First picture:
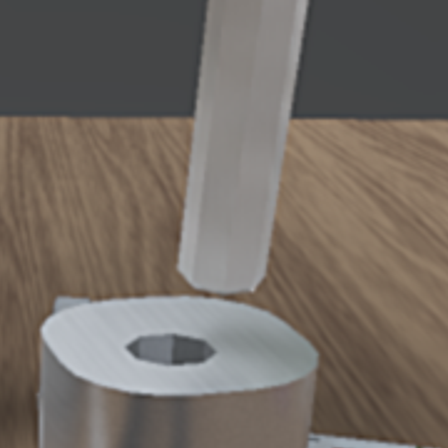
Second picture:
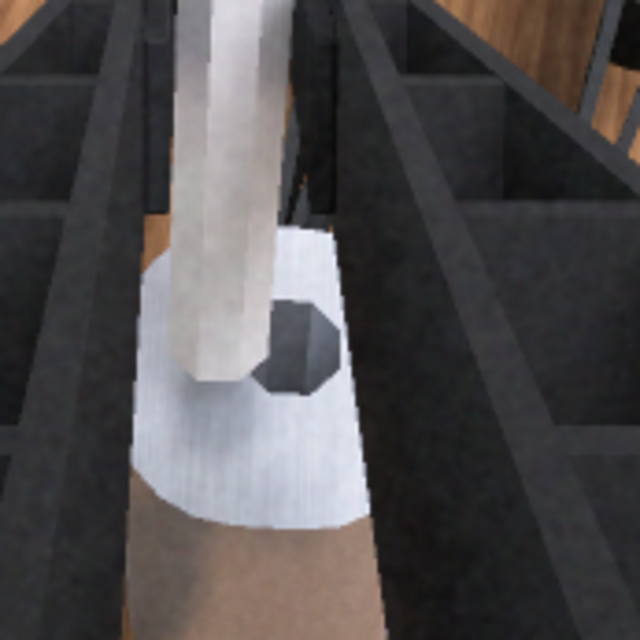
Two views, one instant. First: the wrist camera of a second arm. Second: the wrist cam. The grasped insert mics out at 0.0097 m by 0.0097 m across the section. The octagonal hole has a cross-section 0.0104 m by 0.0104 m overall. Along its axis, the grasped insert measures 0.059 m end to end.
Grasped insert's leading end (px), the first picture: [220, 277]
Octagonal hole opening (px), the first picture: [170, 349]
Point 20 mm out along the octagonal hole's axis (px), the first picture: [180, 183]
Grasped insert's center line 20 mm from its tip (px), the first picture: [242, 117]
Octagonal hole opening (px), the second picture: [290, 346]
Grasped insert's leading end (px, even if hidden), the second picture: [217, 343]
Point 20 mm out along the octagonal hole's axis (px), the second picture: [298, 243]
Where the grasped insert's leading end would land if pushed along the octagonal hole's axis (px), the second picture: [216, 378]
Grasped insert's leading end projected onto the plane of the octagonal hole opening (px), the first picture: [216, 333]
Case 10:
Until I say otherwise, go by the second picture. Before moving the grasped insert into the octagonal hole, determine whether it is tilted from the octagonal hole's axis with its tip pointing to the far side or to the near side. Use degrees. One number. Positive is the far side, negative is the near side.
-9
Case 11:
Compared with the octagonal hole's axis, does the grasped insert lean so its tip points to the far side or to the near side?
Near side
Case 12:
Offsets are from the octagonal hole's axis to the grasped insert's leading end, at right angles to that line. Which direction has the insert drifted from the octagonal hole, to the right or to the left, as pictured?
It has drifted to the left.
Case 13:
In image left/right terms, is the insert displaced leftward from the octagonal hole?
Yes
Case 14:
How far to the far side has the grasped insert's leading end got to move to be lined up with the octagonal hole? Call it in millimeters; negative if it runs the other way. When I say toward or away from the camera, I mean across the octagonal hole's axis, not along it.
4.0
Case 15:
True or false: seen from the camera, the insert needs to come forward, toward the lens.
False
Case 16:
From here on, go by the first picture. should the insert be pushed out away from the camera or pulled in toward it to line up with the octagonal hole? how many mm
pulled in toward the camera, 6.4 mm
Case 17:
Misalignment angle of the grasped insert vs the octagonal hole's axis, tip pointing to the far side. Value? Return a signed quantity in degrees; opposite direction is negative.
9
